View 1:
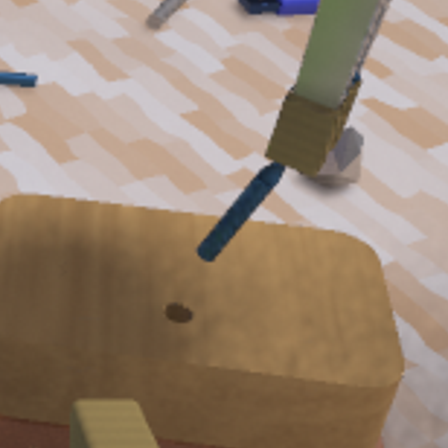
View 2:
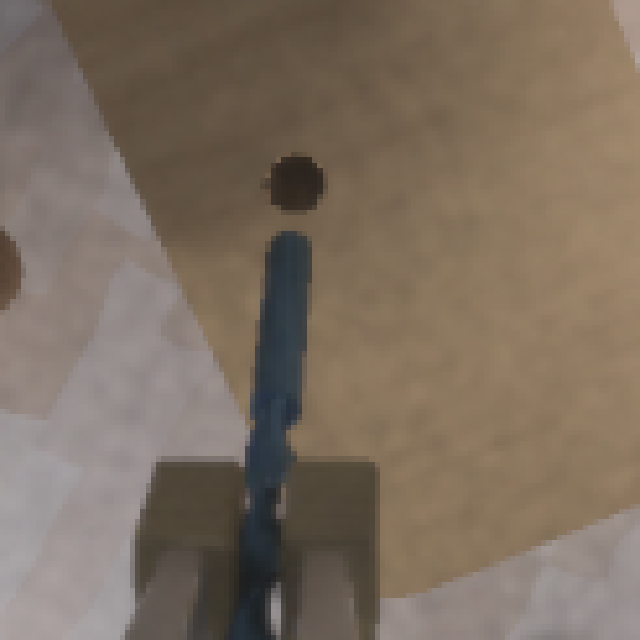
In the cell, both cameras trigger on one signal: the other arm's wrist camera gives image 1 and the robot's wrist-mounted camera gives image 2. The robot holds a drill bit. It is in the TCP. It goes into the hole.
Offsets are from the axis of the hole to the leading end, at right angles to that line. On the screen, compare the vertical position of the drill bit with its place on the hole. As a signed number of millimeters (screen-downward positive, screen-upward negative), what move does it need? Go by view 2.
-2.6 mm
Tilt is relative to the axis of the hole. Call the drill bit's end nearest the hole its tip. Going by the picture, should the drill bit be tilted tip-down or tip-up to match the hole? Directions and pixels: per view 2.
tip-down
